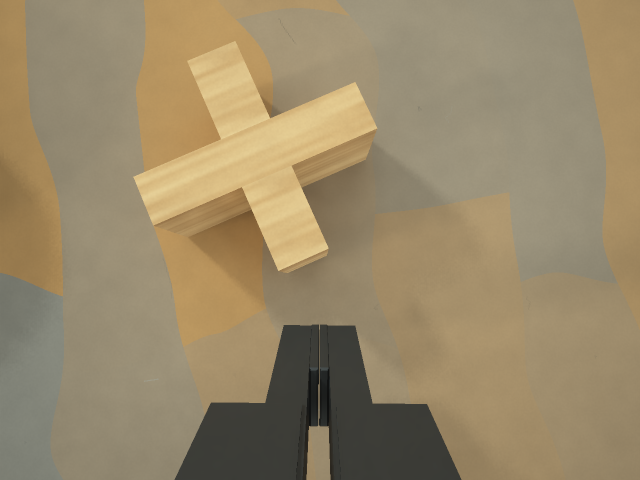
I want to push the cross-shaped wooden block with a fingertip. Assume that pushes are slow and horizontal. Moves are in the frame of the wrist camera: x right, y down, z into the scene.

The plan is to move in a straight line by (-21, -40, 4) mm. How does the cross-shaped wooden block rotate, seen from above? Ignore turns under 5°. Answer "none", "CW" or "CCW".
CW

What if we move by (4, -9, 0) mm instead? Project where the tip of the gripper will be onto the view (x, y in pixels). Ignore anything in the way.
(332, 318)

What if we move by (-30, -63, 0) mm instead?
(226, 150)
